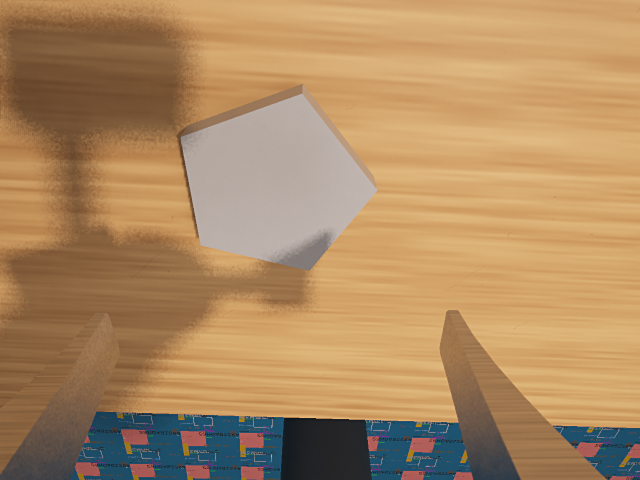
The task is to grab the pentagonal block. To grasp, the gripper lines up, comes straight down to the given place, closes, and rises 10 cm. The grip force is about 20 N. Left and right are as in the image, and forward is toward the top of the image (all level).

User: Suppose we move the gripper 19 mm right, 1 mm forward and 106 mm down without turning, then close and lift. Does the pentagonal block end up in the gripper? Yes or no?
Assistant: No

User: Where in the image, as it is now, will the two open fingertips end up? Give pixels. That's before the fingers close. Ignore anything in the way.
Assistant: (234, 168) and (431, 167)

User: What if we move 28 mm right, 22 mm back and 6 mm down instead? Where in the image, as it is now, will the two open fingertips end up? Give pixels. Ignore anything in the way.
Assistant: (226, 368) and (517, 365)

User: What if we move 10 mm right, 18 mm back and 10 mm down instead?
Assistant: (169, 350) and (457, 348)
